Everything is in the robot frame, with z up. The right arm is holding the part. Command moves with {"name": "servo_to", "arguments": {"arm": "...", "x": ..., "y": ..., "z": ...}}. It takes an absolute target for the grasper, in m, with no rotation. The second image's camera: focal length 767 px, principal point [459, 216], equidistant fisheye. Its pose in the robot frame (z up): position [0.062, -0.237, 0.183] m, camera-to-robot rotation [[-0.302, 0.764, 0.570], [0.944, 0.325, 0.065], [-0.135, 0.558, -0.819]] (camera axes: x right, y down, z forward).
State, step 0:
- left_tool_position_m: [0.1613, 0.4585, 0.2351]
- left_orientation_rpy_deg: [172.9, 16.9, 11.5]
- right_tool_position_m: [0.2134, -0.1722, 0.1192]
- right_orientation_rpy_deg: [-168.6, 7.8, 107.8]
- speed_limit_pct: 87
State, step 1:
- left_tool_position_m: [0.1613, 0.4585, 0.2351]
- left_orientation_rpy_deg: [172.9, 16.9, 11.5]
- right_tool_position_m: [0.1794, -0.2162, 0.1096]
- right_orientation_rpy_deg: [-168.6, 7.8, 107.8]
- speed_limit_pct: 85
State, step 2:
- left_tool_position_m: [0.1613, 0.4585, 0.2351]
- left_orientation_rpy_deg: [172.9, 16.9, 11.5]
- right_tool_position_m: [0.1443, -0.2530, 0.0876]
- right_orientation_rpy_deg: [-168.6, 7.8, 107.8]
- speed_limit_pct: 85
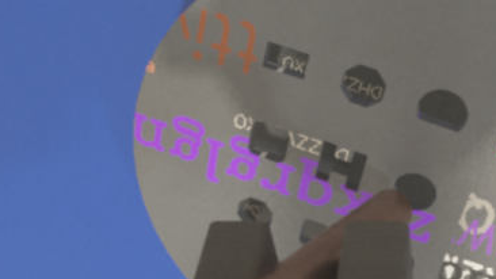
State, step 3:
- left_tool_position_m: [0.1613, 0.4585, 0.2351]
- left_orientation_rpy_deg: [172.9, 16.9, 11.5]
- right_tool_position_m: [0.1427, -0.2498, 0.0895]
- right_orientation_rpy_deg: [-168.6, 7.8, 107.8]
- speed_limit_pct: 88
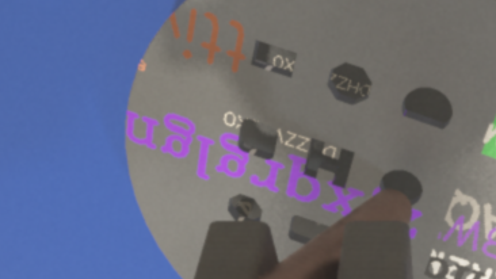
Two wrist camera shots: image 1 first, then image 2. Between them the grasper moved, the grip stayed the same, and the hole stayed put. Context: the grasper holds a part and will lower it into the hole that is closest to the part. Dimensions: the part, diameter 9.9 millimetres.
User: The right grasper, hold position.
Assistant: {"name": "servo_to", "arguments": {"arm": "right", "x": 0.1427, "y": -0.2498, "z": 0.0895}}
